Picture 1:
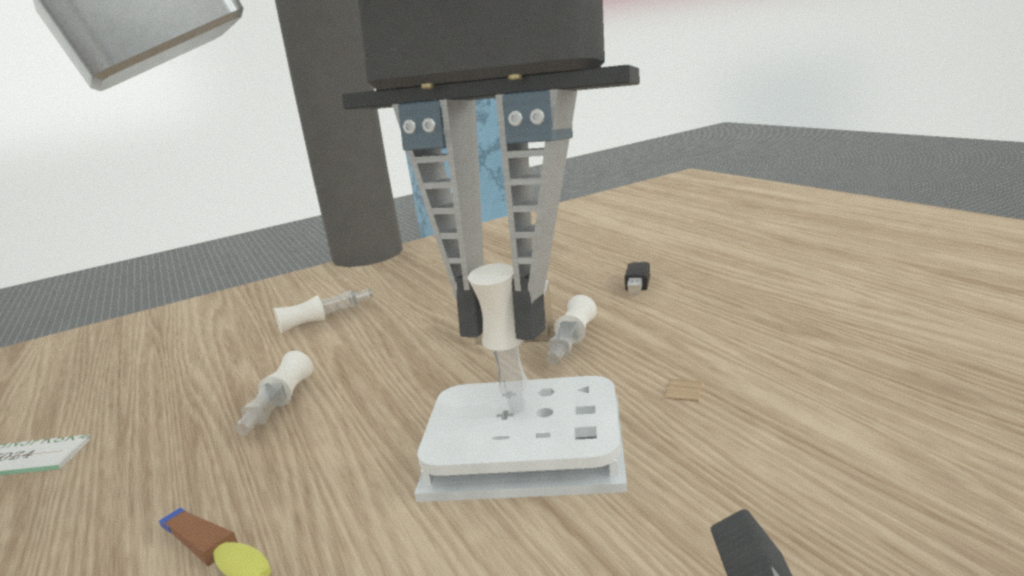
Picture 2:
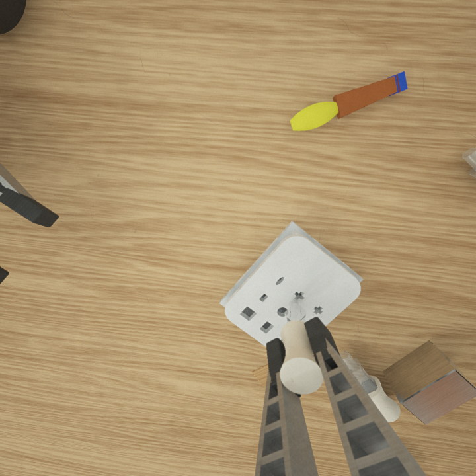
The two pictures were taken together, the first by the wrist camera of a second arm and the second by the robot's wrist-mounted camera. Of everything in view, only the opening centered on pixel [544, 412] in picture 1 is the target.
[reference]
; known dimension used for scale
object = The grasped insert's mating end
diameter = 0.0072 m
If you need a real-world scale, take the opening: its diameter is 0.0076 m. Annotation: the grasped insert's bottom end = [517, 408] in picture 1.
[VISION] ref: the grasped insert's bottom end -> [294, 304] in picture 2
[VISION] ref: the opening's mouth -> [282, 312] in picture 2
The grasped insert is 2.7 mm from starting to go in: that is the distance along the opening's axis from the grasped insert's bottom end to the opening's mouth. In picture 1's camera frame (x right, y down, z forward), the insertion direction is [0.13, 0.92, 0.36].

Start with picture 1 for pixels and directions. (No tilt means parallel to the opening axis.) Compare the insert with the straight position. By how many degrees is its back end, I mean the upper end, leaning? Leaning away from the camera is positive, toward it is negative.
-7°

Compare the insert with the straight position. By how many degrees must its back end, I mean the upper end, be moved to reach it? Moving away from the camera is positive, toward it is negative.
+7°

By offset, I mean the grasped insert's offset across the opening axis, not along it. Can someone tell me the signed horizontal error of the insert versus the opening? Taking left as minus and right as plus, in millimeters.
-11.2 mm

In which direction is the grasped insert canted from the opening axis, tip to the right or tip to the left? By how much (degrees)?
2° right

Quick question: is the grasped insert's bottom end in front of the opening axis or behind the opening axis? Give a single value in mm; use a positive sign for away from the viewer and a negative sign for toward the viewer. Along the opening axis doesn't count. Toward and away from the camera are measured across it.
2.1

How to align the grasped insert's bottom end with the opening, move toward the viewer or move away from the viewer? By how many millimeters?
2.1 mm toward

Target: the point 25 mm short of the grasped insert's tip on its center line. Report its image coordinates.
[508, 360]

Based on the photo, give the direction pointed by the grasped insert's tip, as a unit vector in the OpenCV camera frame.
[0.16, 0.87, 0.47]

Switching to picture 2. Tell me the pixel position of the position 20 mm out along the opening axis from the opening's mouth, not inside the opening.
[284, 331]

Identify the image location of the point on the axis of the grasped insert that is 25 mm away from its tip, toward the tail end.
[296, 324]

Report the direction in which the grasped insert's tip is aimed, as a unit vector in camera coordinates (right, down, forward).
[0.16, -0.20, 0.97]

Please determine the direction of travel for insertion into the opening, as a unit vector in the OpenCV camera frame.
[0.09, -0.29, 0.95]

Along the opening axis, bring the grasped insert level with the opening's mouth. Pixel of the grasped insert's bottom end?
[294, 302]

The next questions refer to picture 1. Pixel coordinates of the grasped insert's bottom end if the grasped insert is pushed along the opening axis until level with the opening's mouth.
[518, 413]

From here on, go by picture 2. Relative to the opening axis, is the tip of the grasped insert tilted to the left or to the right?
right

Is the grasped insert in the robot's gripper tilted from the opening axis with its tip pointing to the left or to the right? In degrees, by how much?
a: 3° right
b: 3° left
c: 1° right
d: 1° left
a
